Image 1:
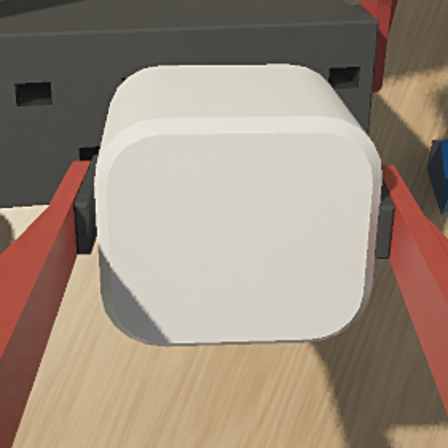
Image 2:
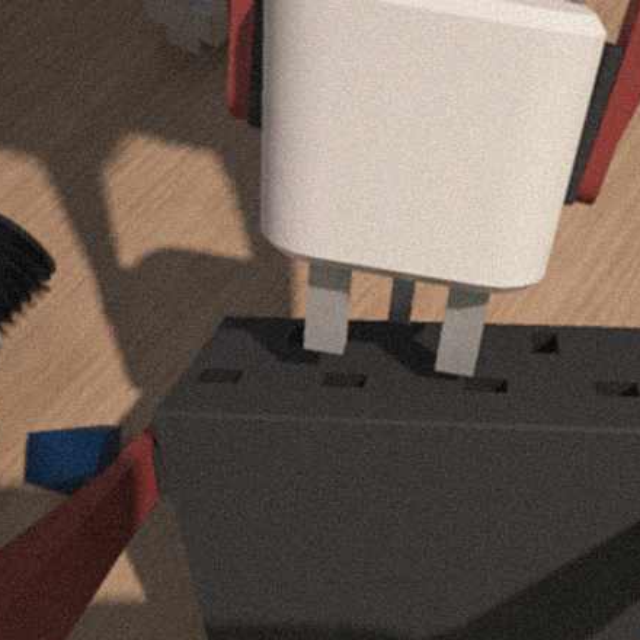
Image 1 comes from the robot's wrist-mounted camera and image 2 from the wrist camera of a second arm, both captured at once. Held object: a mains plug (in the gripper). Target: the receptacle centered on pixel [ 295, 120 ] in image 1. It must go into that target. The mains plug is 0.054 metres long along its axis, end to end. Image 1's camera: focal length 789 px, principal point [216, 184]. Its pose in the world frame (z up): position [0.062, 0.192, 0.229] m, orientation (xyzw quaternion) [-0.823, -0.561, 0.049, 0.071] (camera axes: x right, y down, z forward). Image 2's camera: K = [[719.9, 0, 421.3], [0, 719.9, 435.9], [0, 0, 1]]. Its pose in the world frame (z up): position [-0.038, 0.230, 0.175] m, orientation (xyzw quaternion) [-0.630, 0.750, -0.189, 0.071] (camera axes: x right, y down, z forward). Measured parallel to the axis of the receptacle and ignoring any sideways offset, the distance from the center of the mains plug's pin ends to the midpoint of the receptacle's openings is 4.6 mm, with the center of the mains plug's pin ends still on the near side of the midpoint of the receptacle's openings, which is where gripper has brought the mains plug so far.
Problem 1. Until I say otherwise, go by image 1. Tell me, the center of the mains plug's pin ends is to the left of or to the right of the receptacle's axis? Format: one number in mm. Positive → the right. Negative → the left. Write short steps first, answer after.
Leading end at [218, 132], receptacle at [295, 120]
Gap along the axis ≈ 4.6 mm
Pushed straight in, it lands at [213, 125]
Its miss has a component of 81.7 px to the left
Scale that way ≈ 4.32 px/mm
Offset = 81.7 / 4.32 = 18.9 mm
Answer: -18.9
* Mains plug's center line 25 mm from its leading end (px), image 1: [226, 174]
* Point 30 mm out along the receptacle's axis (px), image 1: [341, 170]
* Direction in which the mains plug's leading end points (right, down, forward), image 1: [-0.06, -0.38, 0.92]
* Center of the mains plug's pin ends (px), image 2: [395, 333]
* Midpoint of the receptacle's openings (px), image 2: [294, 353]
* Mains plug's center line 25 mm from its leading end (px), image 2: [414, 194]
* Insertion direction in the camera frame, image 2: [0.01, 0.84, 0.55]
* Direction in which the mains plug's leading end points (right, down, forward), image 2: [-0.14, 0.81, 0.57]
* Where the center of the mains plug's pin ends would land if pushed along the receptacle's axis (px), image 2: [396, 356]

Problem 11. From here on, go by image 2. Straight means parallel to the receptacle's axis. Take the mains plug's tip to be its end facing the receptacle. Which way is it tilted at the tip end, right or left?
left

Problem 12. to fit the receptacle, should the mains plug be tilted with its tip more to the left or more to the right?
right

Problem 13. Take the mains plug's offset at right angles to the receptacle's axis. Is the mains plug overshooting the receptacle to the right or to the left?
right

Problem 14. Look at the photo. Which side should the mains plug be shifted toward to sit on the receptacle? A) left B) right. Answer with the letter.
A
